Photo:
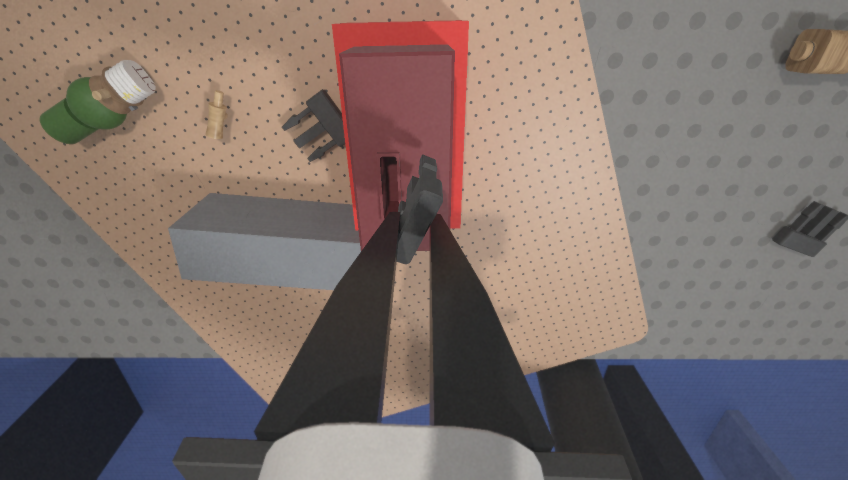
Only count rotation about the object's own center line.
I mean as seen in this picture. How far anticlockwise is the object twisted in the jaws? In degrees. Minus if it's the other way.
-20
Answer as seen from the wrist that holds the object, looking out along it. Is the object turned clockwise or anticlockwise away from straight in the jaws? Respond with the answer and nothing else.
Clockwise
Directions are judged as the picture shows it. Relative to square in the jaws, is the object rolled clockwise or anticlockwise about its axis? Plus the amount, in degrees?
20° clockwise
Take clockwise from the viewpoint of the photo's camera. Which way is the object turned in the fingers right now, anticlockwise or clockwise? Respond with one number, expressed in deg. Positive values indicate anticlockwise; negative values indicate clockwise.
-20
